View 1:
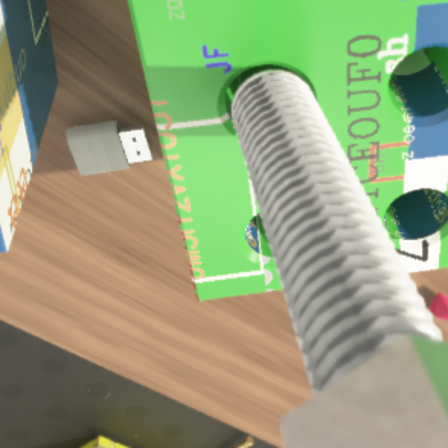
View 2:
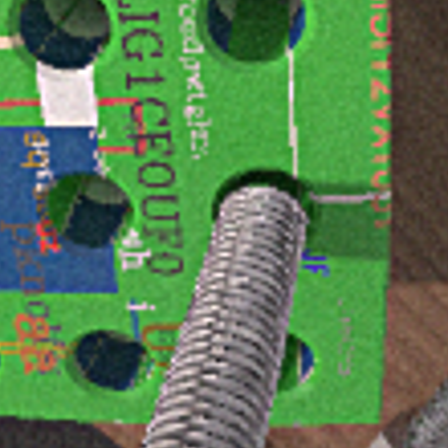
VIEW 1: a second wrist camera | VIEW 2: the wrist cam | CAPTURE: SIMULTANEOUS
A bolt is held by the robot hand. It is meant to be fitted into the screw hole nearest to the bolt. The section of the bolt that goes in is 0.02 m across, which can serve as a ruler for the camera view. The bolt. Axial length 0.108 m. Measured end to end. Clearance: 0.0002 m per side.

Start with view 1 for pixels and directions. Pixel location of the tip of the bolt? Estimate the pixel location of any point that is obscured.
(271, 105)

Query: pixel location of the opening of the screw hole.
(267, 105)

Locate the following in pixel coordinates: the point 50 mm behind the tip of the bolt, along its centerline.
(324, 234)

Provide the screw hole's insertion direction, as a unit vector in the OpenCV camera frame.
[-0.13, -0.61, 0.78]

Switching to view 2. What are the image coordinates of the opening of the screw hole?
(266, 212)

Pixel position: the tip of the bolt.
(262, 219)

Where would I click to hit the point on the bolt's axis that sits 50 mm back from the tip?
(219, 386)

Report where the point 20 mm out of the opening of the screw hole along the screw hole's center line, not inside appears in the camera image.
(262, 263)

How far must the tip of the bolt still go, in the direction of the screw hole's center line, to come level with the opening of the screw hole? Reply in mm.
1.5 mm

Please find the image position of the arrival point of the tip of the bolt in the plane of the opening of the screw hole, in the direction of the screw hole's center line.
(263, 216)

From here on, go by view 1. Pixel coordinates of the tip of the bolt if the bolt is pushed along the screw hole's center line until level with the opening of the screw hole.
(270, 102)

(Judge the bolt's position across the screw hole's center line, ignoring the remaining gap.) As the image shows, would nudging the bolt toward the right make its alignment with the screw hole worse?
Yes

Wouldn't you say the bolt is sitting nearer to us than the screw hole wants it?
Yes

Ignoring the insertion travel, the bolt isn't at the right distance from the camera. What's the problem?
It's too close to the camera.

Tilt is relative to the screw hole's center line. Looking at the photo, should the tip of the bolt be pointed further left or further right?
It should be pointed further right.

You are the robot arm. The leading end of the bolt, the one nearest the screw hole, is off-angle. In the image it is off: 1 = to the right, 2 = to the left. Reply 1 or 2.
2

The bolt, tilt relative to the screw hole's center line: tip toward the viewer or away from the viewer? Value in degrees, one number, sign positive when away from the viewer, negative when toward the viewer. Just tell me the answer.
5

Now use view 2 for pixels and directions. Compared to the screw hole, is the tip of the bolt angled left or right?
Right.
